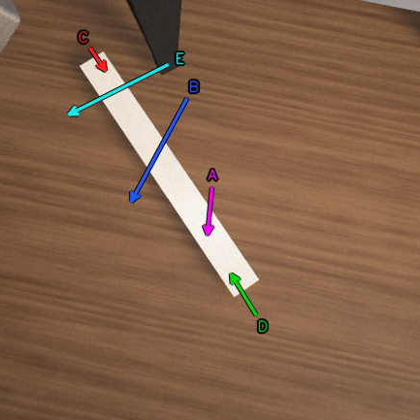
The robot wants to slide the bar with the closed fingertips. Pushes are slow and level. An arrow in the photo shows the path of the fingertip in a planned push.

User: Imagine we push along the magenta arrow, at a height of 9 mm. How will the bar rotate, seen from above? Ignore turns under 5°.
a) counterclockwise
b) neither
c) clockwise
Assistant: c
